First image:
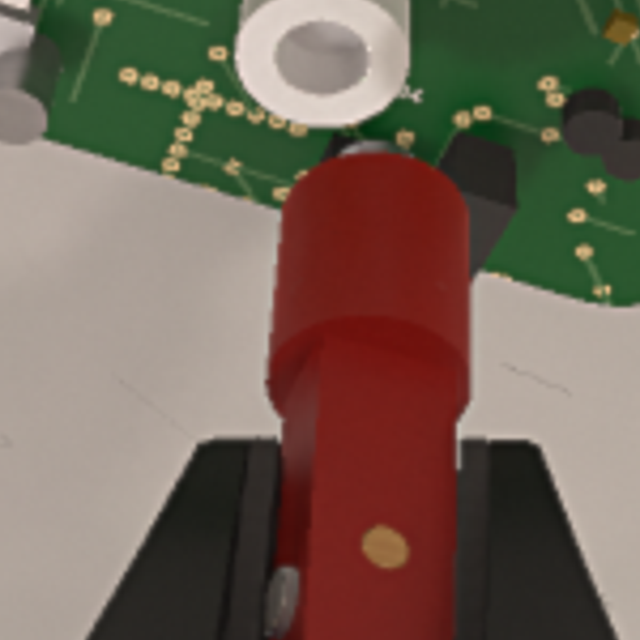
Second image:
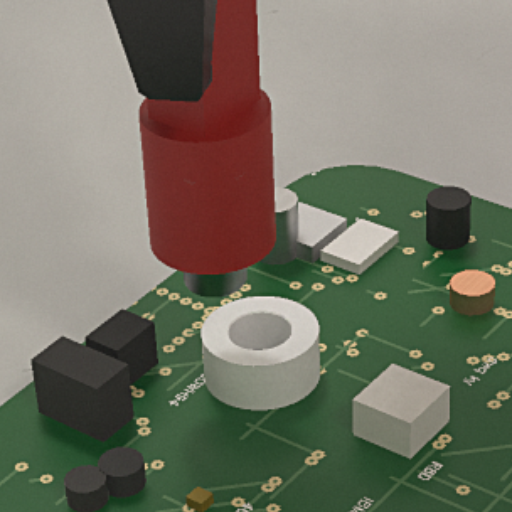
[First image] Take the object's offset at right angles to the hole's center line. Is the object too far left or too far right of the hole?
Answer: right
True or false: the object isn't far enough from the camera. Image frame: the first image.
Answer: False
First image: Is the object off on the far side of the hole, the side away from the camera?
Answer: Yes
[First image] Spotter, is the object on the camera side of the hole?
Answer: No
